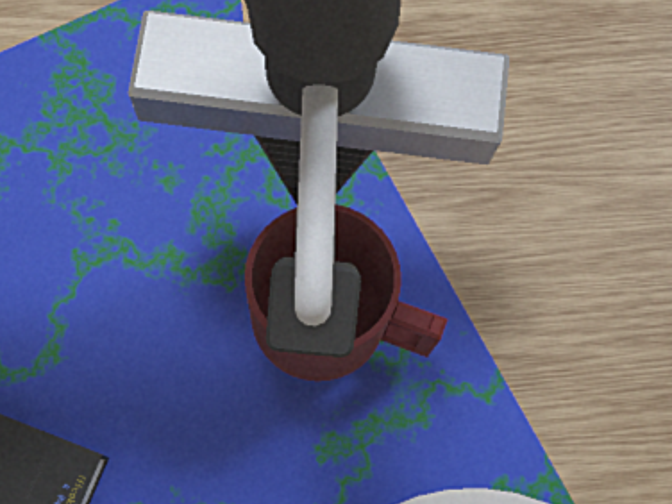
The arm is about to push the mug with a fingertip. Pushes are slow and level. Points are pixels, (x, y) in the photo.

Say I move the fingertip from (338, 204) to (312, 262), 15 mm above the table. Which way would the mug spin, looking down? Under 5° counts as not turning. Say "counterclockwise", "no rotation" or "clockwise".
counterclockwise
